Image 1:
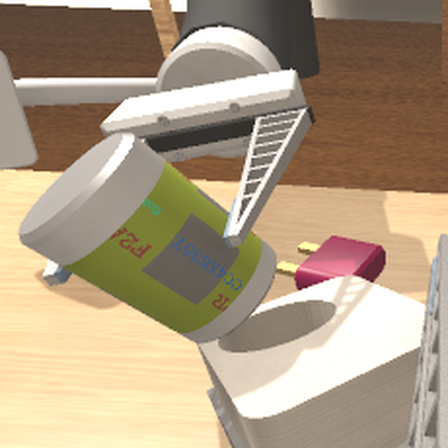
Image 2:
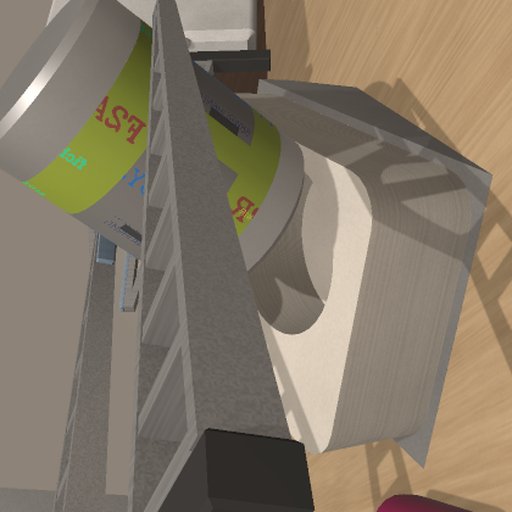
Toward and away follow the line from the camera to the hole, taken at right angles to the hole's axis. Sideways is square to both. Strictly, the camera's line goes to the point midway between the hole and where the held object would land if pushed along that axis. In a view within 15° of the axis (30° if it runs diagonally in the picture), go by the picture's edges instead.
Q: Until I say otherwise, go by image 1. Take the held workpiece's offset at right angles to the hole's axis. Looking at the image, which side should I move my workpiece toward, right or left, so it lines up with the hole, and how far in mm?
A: Right, 11.4 mm
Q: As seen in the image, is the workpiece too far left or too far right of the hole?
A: Too far left
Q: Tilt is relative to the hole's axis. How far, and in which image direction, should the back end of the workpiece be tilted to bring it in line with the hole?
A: 30° to the right
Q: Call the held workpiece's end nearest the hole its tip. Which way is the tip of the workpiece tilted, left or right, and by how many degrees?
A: Right, 30 degrees
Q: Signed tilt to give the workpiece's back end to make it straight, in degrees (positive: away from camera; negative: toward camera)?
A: +16°
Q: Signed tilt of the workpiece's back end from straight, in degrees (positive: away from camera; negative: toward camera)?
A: -16°
